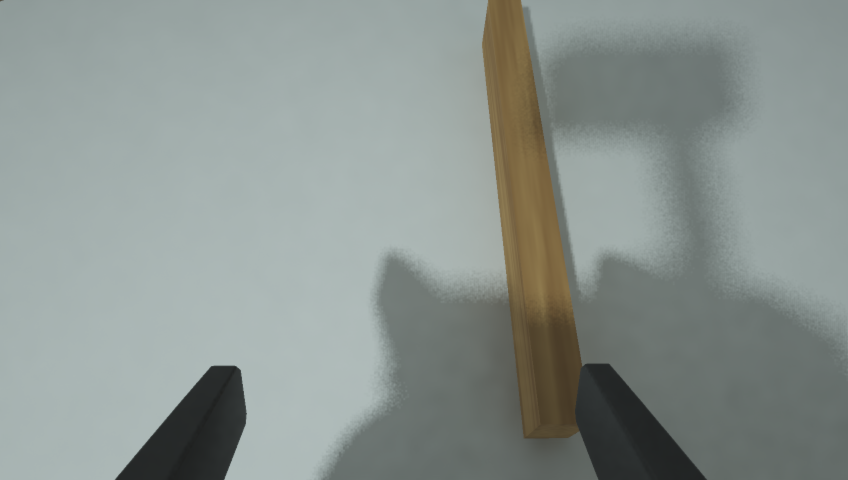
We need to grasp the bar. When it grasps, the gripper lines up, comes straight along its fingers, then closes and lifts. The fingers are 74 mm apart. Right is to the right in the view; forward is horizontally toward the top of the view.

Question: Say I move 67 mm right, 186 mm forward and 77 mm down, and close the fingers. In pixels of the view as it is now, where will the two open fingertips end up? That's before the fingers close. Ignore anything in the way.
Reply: [473, 65] and [614, 66]

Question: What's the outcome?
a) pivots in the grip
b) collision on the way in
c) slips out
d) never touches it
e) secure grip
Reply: e

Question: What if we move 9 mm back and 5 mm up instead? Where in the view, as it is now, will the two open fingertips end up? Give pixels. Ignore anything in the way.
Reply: [229, 432] and [590, 429]

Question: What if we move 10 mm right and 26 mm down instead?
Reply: [307, 415] and [586, 413]

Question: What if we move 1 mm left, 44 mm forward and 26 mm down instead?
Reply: [287, 263] and [530, 263]

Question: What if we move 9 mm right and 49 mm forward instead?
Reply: [308, 205] and [585, 205]

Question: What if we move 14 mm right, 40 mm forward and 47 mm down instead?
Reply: [344, 304] and [564, 303]

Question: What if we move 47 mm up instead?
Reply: [151, 314] and [667, 313]

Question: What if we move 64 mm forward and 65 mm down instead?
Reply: [318, 263] and [508, 263]

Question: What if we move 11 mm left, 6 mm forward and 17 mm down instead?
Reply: [222, 382] and [512, 380]
